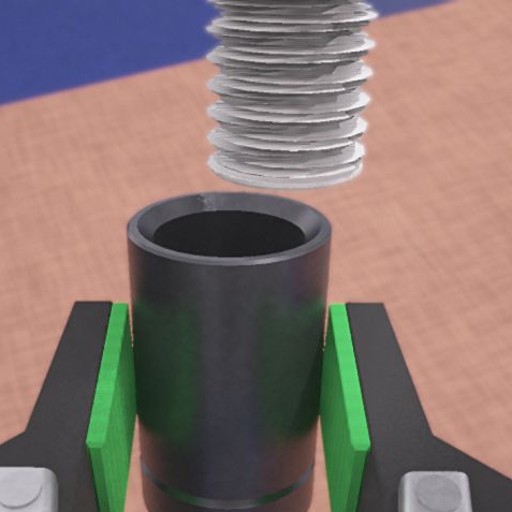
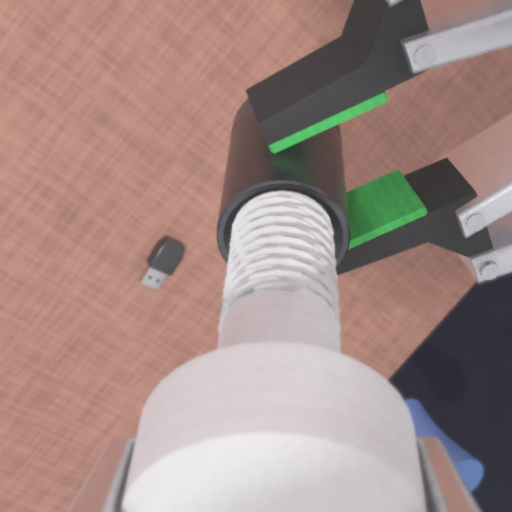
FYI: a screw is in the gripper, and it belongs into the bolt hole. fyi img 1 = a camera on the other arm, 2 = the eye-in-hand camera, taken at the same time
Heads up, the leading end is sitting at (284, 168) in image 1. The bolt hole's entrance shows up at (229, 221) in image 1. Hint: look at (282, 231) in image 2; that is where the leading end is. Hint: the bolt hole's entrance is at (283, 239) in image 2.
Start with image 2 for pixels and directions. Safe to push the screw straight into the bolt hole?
No. Move the screw 7.6 mm to the far side. Then guide it straight in.
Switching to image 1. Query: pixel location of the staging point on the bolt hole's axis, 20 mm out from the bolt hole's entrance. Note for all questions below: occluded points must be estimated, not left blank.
(229, 68)
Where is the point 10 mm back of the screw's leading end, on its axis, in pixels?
(288, 87)
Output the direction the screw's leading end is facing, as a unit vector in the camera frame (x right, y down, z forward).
[0.00, 0.89, 0.46]
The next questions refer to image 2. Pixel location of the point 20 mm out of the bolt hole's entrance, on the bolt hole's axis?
(281, 301)
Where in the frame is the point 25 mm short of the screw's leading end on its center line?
(280, 318)
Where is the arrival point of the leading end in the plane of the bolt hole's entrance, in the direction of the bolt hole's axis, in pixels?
(283, 208)
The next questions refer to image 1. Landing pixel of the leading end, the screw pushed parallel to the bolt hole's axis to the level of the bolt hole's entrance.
(282, 229)
